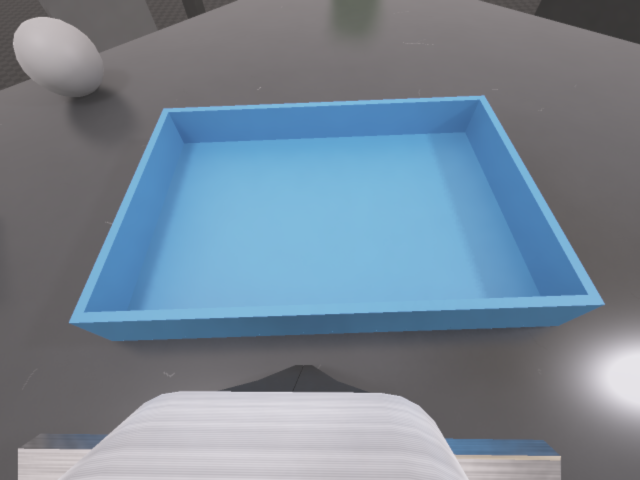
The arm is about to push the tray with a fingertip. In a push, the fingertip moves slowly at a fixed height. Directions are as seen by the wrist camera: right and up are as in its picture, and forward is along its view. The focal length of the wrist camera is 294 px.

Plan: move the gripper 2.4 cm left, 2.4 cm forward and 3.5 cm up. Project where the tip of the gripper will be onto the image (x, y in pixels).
(255, 278)

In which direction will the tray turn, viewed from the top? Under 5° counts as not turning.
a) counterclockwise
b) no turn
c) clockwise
c
